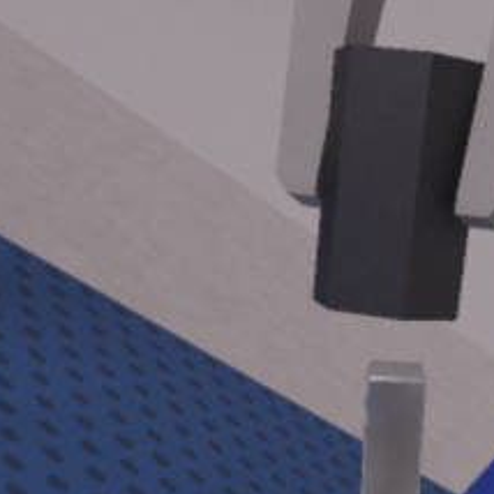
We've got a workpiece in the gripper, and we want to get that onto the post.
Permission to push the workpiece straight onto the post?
No. Tilt the workpiece's rear end 3° left and 9° towards the camera, pivoting on its leading end. Roll it 16° counterclockwise, as seen from its rear end. Move the workpiece 2 mm right. Then slide it straight on.
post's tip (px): (397,369)
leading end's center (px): (383,311)
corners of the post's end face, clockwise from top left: (368,358), (426,362), (427,379), (366,376)
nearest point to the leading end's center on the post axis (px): (400,313)
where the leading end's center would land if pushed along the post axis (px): (380,367)
